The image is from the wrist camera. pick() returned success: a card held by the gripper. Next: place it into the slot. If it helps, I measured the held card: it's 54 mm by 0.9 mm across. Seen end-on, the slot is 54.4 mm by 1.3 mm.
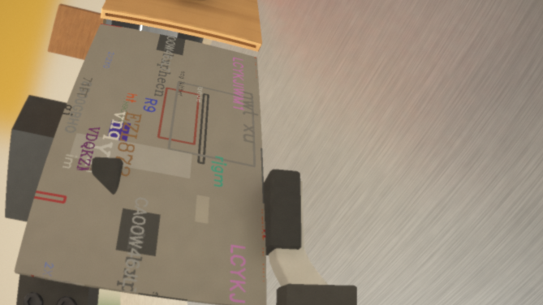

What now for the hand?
It's lined up and straight, so guide it straight in.

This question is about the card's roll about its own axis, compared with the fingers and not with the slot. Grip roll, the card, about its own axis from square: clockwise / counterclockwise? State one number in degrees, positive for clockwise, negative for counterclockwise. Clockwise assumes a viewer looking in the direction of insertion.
11

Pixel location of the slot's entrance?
[182, 28]

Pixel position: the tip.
[179, 39]

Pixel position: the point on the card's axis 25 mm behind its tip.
[171, 87]

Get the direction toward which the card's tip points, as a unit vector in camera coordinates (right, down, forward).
[0.04, -0.87, 0.50]

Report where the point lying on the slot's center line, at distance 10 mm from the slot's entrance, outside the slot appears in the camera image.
[179, 44]

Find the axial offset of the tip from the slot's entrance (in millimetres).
7

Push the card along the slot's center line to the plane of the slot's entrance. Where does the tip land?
[181, 28]

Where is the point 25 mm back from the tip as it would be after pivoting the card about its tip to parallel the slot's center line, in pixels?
[172, 87]
